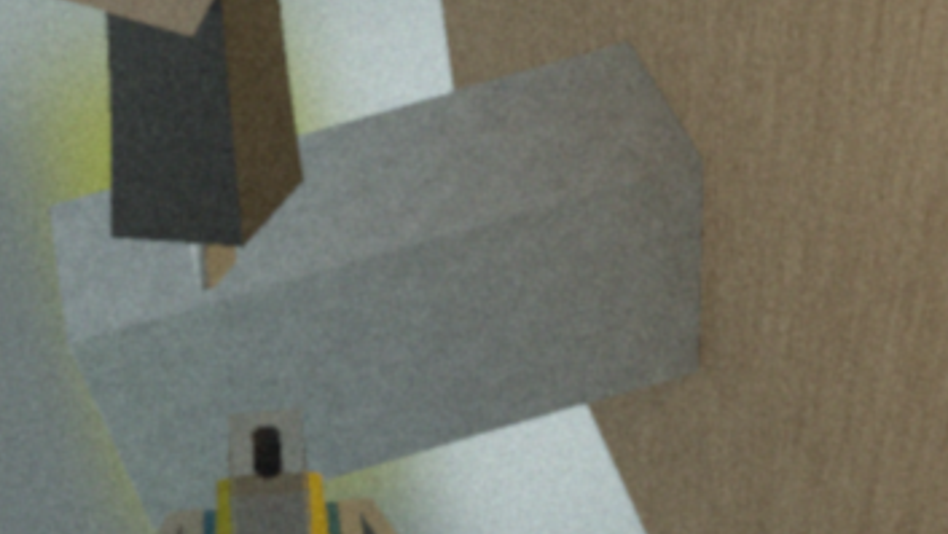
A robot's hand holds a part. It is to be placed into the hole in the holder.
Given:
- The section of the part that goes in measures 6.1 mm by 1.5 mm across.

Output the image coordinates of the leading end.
[216, 274]
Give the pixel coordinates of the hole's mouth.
[267, 451]
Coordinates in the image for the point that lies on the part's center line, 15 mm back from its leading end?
[202, 84]
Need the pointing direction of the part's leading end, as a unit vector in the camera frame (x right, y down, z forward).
[0.06, 0.96, 0.29]
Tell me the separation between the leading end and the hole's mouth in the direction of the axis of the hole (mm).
17 mm
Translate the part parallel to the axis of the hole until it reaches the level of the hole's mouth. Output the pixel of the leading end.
[229, 452]
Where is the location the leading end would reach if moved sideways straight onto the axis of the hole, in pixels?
[255, 272]
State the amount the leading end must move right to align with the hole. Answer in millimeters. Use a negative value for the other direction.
3
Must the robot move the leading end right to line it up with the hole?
yes
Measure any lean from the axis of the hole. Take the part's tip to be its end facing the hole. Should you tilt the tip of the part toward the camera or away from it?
away
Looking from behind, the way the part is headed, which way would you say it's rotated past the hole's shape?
Clockwise.
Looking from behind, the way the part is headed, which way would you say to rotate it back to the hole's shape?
Counterclockwise.
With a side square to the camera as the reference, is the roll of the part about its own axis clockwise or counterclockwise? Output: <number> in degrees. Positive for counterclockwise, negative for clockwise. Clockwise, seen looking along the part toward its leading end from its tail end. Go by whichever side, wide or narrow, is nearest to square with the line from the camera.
-22
